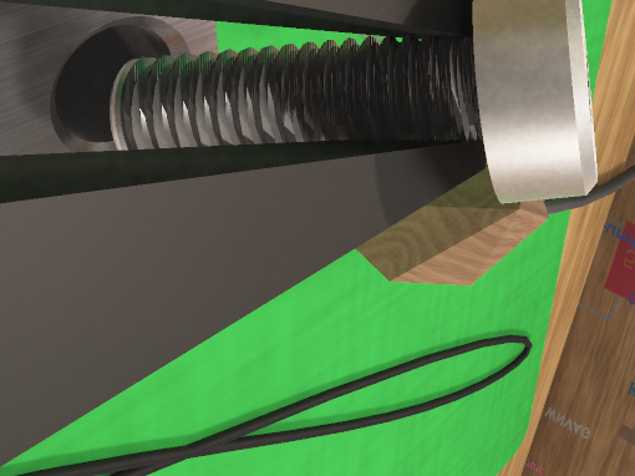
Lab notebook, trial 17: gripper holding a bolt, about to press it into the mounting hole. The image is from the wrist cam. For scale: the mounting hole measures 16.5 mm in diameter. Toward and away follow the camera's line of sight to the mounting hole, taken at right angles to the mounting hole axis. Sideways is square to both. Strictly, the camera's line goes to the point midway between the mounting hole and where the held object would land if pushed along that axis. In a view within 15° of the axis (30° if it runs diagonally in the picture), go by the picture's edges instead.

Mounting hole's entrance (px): (126, 88)
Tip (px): (141, 118)
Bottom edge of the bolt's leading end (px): (137, 174)
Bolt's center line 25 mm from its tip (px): (337, 100)
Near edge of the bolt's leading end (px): (110, 95)
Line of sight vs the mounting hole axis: 43 degrees
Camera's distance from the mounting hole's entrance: 13.5 cm
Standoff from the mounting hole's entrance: 0.57 cm
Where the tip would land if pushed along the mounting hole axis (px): (111, 103)
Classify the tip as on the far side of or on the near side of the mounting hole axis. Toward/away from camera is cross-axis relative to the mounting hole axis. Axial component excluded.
Near side
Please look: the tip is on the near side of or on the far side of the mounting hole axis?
Near side
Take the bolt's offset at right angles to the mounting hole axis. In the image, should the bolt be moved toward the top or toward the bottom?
Top
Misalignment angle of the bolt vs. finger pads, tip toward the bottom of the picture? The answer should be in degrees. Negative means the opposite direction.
7
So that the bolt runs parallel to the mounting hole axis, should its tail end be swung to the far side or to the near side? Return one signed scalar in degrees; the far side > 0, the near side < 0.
-14
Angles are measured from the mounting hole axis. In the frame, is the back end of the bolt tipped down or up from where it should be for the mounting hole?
up
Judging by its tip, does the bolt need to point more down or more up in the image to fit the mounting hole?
up
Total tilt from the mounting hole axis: 35 degrees
